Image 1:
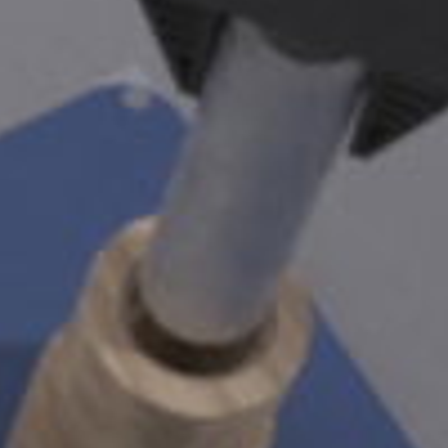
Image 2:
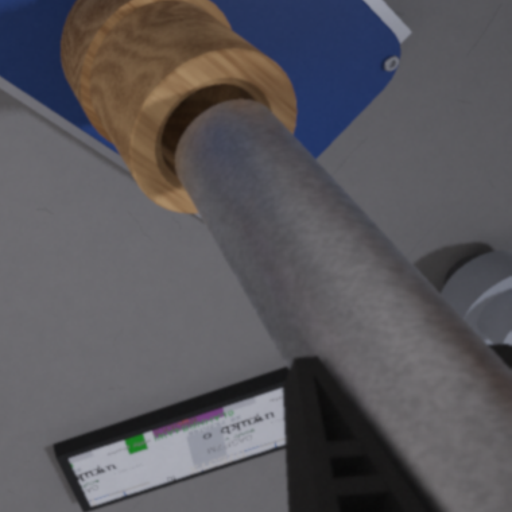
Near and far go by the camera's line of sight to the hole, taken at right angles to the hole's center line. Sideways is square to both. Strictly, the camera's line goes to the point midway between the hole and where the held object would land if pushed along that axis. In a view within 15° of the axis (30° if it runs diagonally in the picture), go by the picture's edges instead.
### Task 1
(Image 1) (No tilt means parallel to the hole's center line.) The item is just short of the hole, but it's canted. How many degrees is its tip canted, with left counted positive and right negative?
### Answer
-2°

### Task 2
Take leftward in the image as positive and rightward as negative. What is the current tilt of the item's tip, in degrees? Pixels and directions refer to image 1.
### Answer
-2°

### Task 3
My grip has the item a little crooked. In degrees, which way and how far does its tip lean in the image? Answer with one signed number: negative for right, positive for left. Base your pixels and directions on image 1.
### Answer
-2°

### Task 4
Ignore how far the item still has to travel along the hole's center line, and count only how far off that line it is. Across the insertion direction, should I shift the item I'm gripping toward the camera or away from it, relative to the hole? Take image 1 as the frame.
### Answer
I should shift it toward the camera.

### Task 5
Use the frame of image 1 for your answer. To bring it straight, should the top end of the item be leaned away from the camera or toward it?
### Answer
Lean it 3 degrees away from the camera.

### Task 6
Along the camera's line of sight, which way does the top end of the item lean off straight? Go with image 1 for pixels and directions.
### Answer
Toward the camera

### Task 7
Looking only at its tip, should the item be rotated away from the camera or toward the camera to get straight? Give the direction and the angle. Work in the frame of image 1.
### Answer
Toward the camera, 3°
